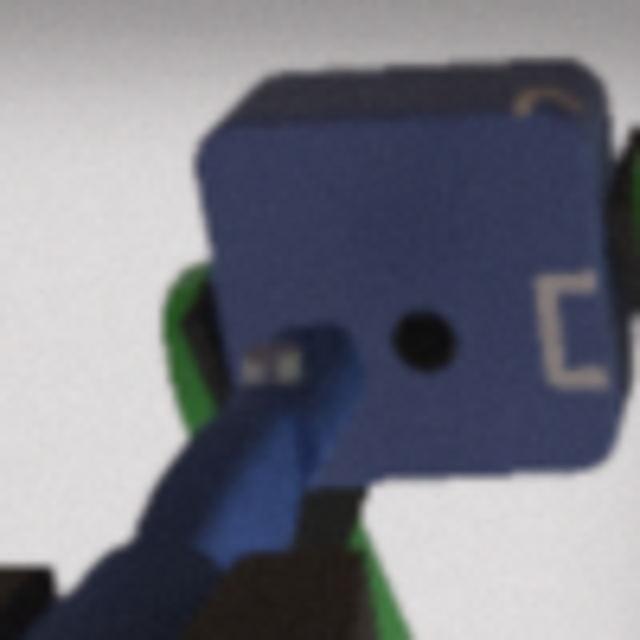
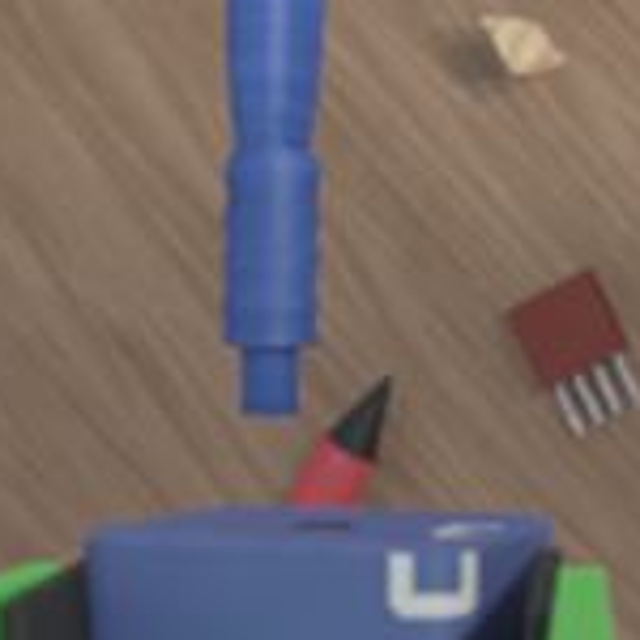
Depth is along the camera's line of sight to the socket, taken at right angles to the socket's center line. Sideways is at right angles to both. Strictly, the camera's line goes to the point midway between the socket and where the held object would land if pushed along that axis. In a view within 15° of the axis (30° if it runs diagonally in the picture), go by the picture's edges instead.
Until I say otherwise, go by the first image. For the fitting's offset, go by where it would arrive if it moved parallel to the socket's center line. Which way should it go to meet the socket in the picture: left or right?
Right
